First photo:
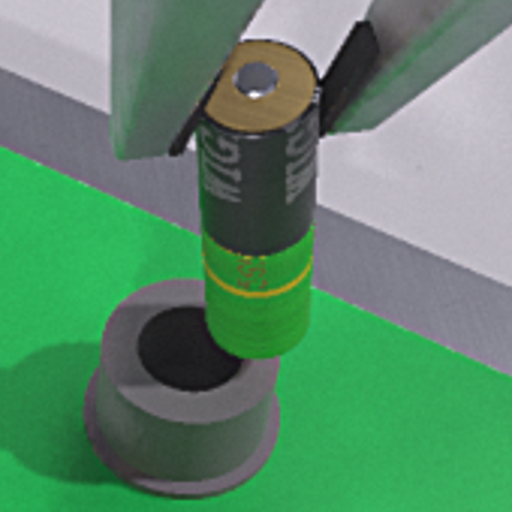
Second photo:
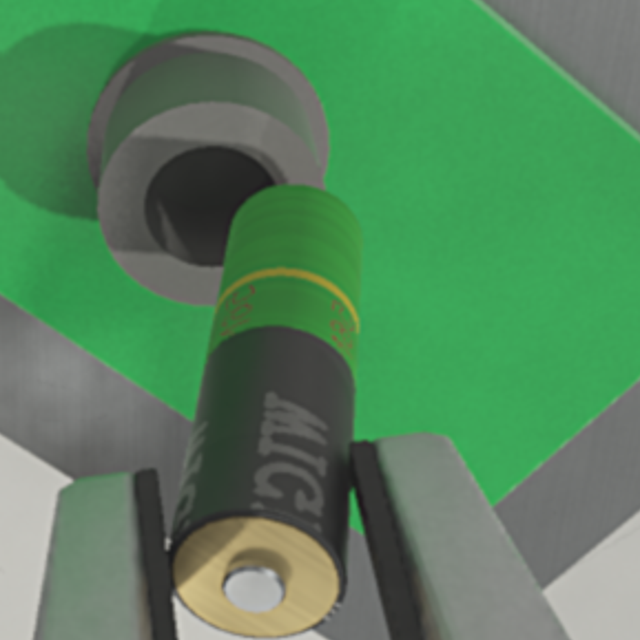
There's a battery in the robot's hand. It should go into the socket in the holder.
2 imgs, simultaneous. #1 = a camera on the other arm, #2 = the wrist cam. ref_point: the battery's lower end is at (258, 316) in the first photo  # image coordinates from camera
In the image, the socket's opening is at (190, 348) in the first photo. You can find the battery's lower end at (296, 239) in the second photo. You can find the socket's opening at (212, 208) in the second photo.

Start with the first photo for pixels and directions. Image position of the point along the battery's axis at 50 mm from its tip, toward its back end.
(255, 85)
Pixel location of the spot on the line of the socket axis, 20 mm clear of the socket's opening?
(203, 259)
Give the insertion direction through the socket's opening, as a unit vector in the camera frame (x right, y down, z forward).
[0.01, 0.60, 0.80]
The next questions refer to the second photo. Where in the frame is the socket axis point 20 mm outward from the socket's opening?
(218, 297)
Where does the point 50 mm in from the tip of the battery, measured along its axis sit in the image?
(255, 579)
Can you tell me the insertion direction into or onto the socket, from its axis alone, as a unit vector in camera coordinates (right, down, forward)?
[0.00, -0.47, 0.88]
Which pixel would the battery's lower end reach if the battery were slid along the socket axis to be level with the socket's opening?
(291, 211)
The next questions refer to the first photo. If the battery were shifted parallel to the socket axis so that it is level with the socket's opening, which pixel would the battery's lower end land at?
(252, 344)
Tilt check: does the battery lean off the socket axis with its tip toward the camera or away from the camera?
away
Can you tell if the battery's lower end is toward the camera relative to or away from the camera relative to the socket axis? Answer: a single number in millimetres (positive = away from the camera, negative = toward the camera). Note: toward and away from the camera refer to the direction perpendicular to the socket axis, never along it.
+2
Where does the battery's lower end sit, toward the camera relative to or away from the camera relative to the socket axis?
away
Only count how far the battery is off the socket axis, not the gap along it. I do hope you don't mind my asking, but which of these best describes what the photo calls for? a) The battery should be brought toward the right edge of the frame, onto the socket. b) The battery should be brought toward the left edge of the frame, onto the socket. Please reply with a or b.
b
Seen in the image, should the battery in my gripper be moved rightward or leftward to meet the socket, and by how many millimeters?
Leftward, 9 mm
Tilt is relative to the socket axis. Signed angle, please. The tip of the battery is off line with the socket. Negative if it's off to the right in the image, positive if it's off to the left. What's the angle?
-6°
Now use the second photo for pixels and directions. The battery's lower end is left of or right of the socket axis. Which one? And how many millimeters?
right, 9 mm
